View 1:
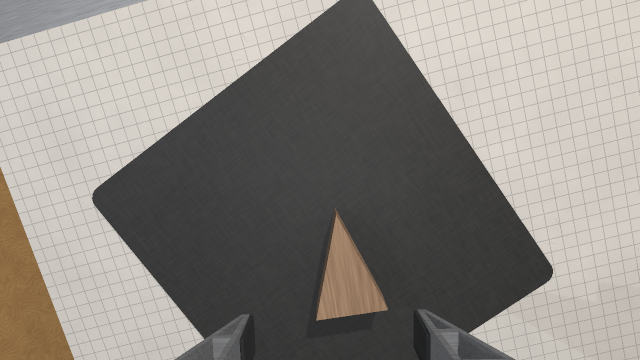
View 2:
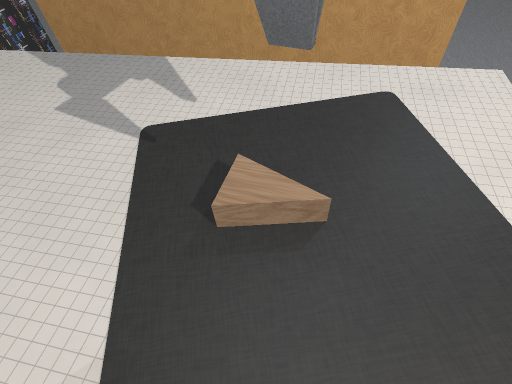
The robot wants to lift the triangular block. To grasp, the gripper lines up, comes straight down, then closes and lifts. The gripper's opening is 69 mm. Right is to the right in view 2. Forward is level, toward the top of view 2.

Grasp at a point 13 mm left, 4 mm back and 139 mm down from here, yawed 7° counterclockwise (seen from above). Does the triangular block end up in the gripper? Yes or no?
Yes
